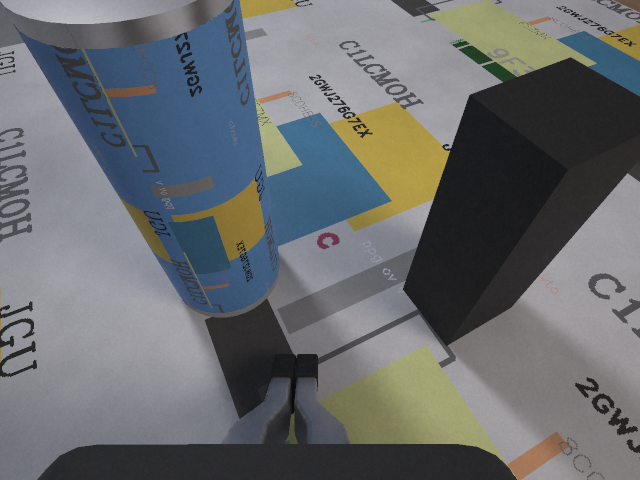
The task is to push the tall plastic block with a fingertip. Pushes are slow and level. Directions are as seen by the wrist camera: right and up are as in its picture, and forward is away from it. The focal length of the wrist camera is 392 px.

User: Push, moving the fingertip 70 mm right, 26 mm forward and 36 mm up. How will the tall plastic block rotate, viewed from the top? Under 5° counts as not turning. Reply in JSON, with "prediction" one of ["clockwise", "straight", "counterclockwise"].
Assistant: {"prediction": "clockwise"}

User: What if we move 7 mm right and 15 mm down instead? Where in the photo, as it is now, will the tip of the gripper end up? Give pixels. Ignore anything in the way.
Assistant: (314, 408)

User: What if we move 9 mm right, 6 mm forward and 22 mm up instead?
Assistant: (317, 316)

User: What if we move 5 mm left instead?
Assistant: (283, 372)

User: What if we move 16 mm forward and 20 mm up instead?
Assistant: (299, 316)
